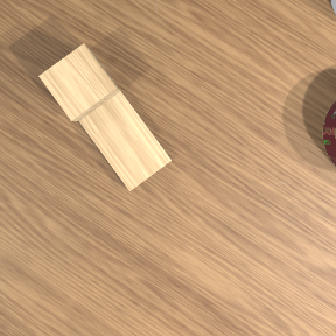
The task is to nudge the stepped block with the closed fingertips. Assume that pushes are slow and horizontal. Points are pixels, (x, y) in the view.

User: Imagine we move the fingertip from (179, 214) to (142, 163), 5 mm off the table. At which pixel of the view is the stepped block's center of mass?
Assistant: (94, 100)

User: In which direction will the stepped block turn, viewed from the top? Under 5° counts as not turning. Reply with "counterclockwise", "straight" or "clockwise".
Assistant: straight
